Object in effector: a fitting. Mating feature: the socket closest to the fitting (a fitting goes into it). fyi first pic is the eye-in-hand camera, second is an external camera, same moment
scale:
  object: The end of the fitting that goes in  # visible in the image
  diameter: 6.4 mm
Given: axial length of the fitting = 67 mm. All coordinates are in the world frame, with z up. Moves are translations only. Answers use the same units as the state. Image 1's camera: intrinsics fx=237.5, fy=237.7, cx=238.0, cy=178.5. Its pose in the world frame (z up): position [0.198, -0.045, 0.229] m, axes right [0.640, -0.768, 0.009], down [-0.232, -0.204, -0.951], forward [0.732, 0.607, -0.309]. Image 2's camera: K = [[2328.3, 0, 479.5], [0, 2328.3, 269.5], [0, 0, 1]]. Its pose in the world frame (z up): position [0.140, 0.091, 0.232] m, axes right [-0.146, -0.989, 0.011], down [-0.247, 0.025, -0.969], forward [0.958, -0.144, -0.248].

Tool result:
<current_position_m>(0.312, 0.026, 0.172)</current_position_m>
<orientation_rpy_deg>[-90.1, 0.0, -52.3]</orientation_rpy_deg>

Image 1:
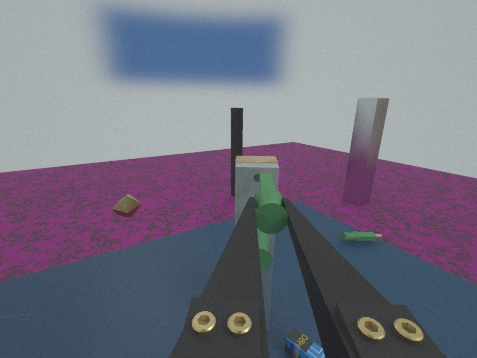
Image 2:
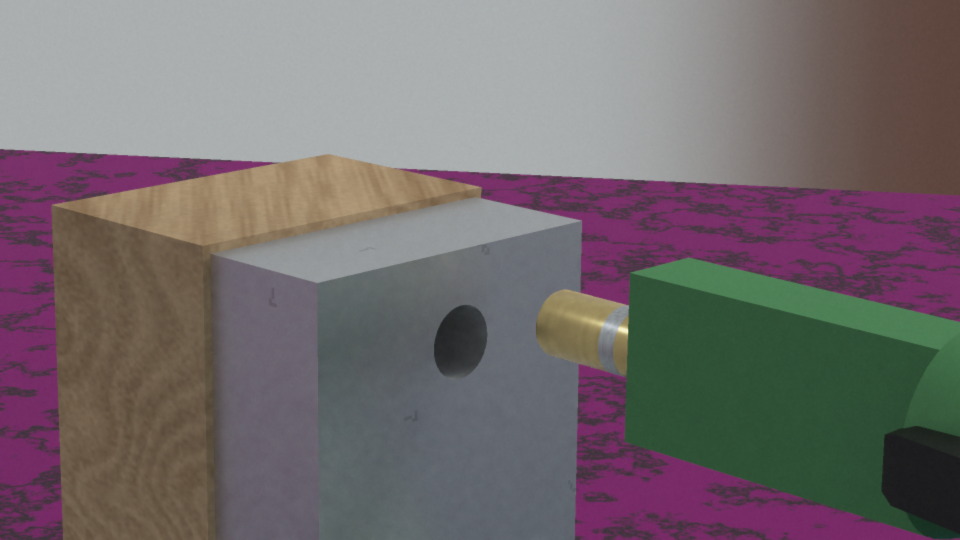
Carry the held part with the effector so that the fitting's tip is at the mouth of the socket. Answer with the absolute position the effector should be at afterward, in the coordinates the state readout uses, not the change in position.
(0.316, 0.035, 0.169)
